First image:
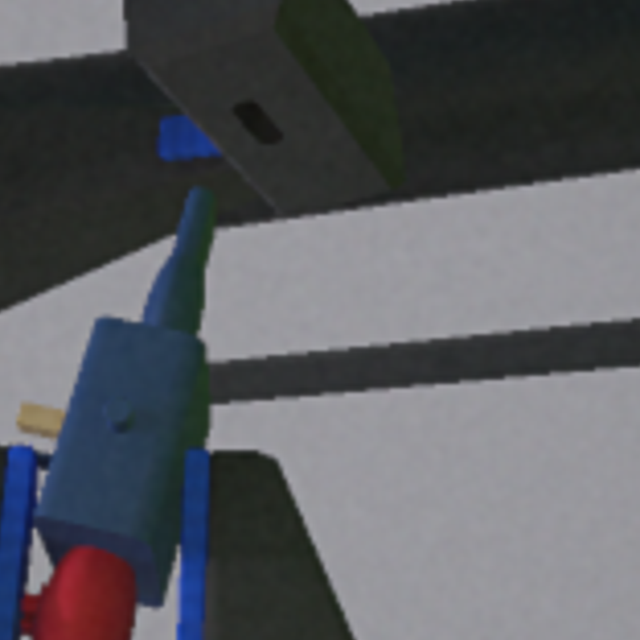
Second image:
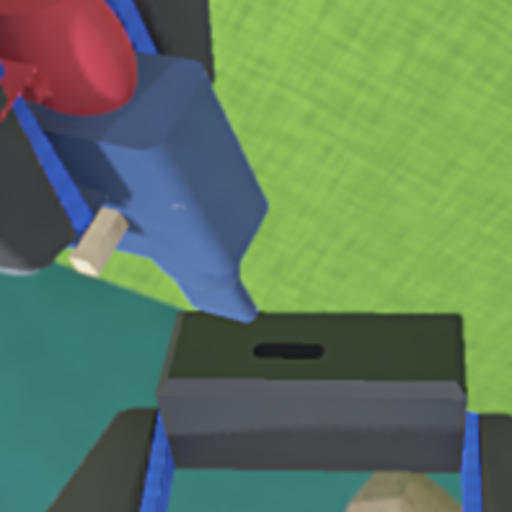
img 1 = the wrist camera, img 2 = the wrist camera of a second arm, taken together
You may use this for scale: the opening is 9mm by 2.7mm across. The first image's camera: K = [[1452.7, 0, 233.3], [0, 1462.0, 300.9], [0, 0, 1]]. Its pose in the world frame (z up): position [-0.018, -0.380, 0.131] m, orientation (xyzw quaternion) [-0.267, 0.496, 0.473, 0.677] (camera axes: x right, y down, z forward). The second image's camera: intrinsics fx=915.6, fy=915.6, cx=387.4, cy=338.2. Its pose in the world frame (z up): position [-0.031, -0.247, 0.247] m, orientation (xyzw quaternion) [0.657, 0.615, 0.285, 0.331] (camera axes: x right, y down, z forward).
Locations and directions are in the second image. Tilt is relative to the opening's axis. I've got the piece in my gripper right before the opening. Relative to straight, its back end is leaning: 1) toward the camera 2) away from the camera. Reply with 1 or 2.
1
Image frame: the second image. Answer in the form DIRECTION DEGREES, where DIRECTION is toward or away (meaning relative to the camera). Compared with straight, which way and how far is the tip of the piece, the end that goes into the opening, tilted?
away 13
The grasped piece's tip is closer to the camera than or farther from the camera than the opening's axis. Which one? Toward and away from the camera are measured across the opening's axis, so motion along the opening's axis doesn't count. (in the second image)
Closer
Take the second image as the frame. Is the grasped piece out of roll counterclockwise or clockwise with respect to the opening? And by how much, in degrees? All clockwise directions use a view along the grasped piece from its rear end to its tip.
22° clockwise
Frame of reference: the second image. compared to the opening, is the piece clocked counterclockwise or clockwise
clockwise
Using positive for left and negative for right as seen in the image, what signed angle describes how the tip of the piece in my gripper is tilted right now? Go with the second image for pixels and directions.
-13°
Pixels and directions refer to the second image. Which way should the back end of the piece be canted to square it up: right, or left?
It should be canted right.
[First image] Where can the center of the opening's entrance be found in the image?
(258, 123)
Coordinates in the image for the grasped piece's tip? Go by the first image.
(203, 210)
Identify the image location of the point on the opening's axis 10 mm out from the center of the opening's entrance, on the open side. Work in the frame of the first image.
(267, 216)
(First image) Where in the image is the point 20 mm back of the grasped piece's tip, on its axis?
(146, 409)
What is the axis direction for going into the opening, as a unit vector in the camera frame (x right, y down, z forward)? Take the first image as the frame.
[-0.08, -0.91, 0.40]
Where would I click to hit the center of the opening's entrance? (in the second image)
(288, 350)
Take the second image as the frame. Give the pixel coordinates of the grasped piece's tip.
(225, 307)
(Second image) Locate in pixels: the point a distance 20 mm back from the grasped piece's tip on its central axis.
(153, 196)
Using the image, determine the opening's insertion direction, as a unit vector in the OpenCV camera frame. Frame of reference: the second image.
[0.00, 0.71, 0.70]
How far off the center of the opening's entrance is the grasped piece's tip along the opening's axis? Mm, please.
10.9 mm
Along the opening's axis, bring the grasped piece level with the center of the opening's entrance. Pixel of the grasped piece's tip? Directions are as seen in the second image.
(236, 374)
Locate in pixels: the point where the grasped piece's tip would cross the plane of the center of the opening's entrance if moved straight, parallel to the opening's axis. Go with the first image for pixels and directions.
(194, 107)
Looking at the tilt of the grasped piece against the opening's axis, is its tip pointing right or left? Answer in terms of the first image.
Right
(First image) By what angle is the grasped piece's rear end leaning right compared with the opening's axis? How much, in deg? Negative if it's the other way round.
-18
